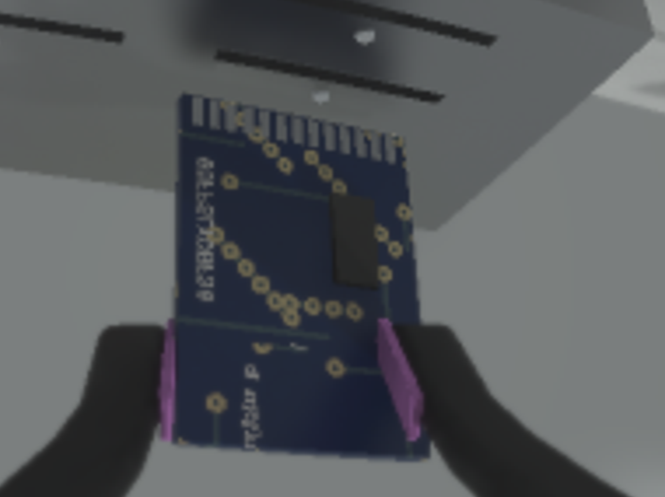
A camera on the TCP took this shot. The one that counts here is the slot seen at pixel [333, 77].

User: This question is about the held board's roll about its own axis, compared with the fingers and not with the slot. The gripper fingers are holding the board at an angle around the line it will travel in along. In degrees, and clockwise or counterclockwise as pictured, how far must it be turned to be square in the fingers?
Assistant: 19.2 degrees, counterclockwise
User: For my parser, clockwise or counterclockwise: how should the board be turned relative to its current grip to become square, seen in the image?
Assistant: counterclockwise
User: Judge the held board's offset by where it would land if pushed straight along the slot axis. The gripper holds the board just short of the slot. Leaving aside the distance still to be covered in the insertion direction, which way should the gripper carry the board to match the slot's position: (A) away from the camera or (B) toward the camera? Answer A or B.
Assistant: B
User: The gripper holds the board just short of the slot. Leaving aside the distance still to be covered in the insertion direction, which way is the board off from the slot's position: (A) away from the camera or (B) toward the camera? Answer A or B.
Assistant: A
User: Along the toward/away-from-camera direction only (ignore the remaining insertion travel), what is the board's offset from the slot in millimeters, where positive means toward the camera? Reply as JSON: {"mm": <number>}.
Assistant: {"mm": -3.1}
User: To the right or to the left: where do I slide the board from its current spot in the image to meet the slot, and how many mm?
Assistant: To the right, 4.8 mm
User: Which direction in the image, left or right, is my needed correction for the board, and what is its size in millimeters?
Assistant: Right, 4.8 mm
